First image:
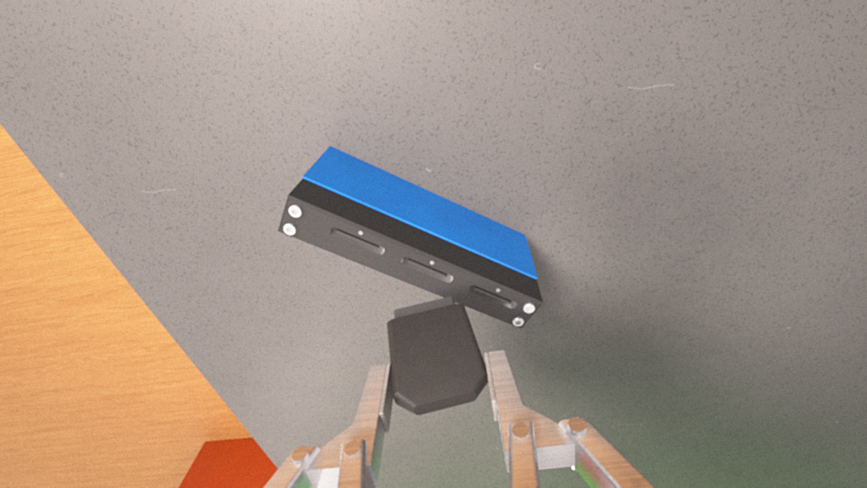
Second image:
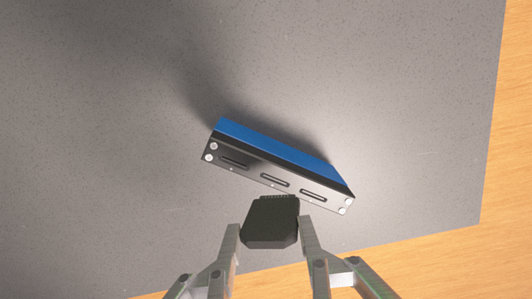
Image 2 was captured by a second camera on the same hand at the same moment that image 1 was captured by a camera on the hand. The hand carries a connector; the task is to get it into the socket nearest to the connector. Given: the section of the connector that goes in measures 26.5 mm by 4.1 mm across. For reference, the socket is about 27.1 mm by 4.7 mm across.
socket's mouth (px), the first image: [427, 270]
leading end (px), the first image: [423, 305]
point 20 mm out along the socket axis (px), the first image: [424, 296]
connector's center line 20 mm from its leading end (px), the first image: [431, 339]
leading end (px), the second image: [277, 197]
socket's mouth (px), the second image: [275, 180]
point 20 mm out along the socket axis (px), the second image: [277, 192]
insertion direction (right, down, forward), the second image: [-0.05, -0.35, 0.94]
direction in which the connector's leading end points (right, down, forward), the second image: [0.17, -0.34, 0.92]
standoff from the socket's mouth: 26.3 mm
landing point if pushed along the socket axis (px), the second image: [274, 180]
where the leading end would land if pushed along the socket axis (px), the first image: [427, 270]
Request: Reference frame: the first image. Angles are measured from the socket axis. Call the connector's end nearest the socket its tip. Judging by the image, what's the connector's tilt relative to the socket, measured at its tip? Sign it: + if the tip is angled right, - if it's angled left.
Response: -13°
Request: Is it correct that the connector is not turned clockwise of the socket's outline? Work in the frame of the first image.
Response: Yes
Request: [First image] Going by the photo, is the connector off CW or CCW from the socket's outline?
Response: It's off 34° CCW.
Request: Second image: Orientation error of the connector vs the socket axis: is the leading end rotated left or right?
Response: right
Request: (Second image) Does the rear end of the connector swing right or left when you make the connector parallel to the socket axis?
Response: right
